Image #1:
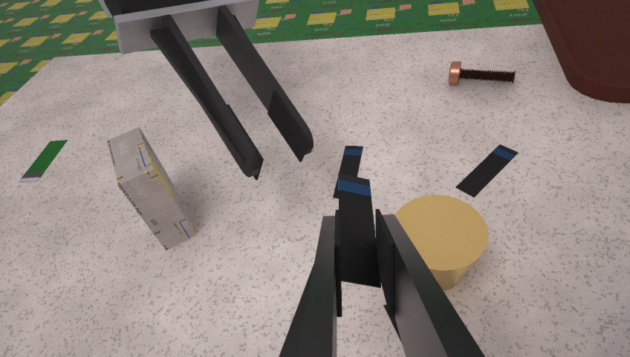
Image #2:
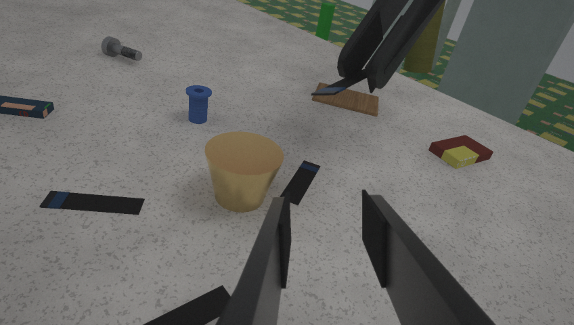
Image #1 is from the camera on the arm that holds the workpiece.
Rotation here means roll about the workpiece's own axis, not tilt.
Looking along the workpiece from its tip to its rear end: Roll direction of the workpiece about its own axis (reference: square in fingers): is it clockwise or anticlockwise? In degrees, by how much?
Anticlockwise, 18 degrees

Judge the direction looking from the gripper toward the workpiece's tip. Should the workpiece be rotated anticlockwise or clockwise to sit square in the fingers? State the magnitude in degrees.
Anticlockwise, 18 degrees

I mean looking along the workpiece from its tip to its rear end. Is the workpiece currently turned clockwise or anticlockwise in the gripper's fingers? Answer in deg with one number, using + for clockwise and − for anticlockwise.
-18
